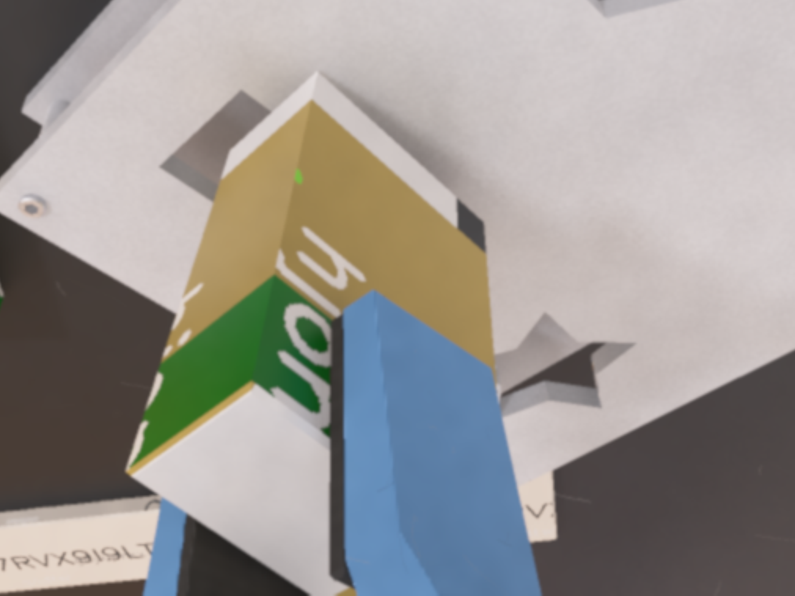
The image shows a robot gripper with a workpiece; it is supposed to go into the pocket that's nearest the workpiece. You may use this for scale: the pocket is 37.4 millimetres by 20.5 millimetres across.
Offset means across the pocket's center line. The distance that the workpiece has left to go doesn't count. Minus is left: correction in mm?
-11.3 mm
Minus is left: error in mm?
11.3 mm
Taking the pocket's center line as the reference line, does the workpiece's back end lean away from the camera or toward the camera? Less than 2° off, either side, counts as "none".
toward
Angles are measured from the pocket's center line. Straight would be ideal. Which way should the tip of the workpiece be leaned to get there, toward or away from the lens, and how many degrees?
Toward the lens, 8°
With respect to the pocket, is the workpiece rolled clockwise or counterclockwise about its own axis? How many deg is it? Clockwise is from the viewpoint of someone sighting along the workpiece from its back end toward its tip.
0°
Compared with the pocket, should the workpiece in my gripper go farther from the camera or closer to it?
It should go farther from the camera.
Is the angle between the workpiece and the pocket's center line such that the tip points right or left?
right
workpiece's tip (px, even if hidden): (358,184)
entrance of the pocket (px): (288,191)
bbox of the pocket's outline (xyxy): [158, 89, 412, 277]
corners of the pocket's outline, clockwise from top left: (158,166), (241,89), (412,215), (327,277)
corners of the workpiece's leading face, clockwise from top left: (236,148), (317,75), (477,219), (393,280)
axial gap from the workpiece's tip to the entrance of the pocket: 0.33 cm
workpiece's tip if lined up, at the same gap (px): (287,204)
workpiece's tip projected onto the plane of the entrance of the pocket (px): (357,171)
